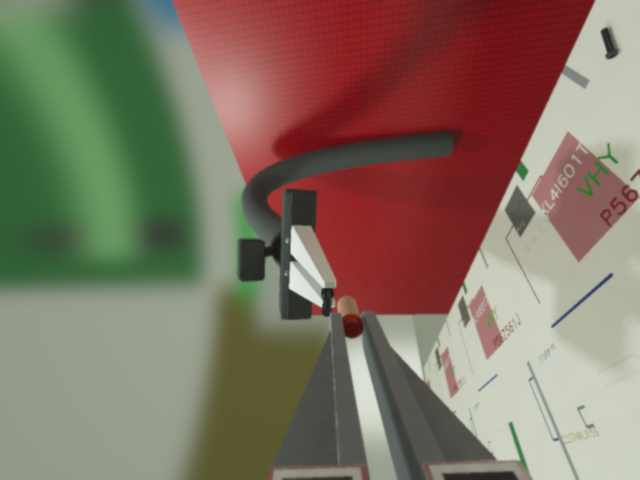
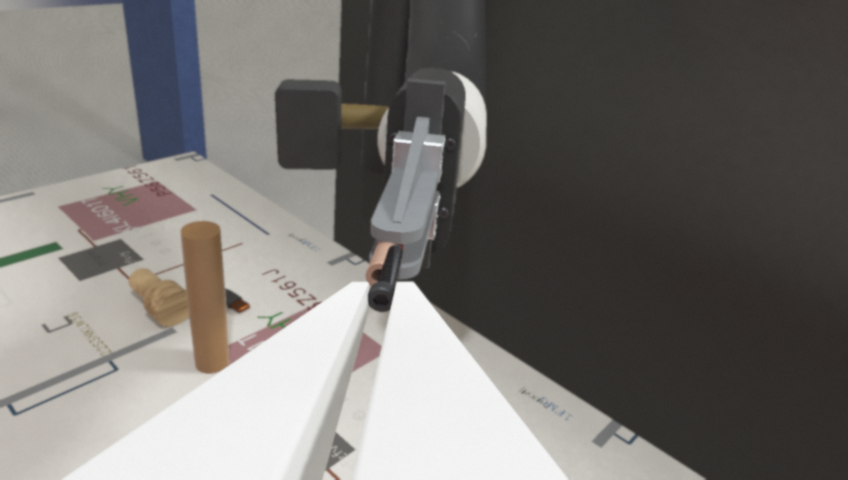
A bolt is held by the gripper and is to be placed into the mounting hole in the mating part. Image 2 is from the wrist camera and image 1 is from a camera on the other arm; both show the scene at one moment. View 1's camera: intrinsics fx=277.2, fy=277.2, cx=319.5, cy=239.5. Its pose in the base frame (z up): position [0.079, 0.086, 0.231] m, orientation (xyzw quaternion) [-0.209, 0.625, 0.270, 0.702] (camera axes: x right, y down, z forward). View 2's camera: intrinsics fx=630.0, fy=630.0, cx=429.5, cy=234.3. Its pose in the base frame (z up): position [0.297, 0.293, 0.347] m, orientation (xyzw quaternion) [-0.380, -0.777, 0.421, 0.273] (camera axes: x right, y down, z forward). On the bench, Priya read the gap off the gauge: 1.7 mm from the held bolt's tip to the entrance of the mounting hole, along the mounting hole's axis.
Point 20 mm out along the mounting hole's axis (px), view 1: (343, 290)
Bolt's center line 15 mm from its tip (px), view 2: (388, 275)
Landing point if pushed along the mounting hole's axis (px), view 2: (396, 249)
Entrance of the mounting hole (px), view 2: (380, 277)
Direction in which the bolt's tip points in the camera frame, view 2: [0.08, -0.42, 0.90]
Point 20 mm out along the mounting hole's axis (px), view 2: (369, 308)
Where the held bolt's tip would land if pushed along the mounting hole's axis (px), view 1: (326, 314)
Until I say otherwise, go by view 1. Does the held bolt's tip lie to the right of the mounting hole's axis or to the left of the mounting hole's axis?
Left
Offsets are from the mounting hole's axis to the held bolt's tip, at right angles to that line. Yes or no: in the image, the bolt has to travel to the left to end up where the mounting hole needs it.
No
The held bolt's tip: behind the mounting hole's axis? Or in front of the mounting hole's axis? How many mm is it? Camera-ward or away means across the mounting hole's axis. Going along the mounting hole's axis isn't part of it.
3.5 mm behind
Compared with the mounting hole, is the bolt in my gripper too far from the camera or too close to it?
It's too far from the camera.
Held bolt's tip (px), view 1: (326, 312)
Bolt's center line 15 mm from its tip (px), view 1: (327, 300)
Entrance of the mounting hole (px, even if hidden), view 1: (346, 305)
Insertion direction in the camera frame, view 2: [0.09, -0.38, 0.92]
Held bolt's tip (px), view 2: (395, 251)
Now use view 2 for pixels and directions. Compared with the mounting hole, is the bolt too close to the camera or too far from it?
Too close
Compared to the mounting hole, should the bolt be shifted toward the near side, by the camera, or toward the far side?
Toward the far side, 10.8 mm.
